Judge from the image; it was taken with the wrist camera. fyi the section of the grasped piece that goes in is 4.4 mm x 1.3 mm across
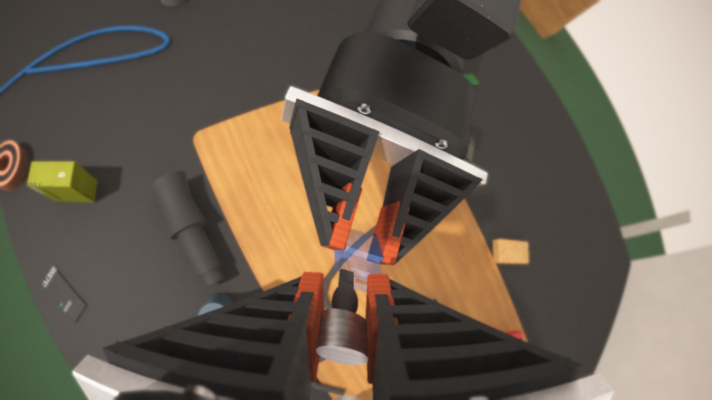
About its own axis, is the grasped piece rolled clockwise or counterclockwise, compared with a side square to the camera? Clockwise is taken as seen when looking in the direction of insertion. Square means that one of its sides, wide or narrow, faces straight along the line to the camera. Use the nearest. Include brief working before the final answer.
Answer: Across its leading end, its midline runs from (339, 269) to (353, 273)
Square to the camera, that would run from (339, 271) to (353, 272)
So it's rolled about 16° clockwise
Answer: clockwise
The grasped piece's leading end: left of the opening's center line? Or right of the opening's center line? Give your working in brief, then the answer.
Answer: Leading end at (346, 271), opening at (361, 281)
Gap along the axis ≈ 2.4 mm
Pushed straight in, it lands at (346, 267)
Its miss has a component of 13.7 px left
Scale that way ≈ 3.05 px/mm
Offset = 13.7 / 3.05 = 4.5 mm
Answer: left
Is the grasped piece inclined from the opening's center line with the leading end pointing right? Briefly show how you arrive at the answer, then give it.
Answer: Leading end at (346, 271)
30 mm back along its center line: (343, 343)
If it were straight, that would be at (353, 346)
The difference has a component of 9.9 px left
At about 4.21 px/mm, that's 9.9 / 4.21 = 2.4 mm
Its back end leans asin(2.4 / 30) = 5° that way, so its leading end points right
Answer: yes
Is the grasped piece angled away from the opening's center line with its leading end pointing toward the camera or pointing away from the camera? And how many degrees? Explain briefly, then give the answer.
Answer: If it were straight, the grasped piece would be seen about 38° from end-on
It's seen about 35° from end-on
Its back end leans 38 - 35 = 3° toward the camera, so its leading end points away from the camera
Answer: away, 3°
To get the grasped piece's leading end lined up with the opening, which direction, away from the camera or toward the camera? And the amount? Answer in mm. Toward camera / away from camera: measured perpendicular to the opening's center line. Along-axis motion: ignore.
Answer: away, 7.0 mm
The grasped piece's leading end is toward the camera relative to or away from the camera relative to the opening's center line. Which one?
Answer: toward
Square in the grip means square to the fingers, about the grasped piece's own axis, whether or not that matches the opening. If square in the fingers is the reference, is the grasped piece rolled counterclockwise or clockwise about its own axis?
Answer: clockwise
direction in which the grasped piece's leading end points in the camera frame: [0.00, -0.37, 0.93]
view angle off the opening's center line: 40°
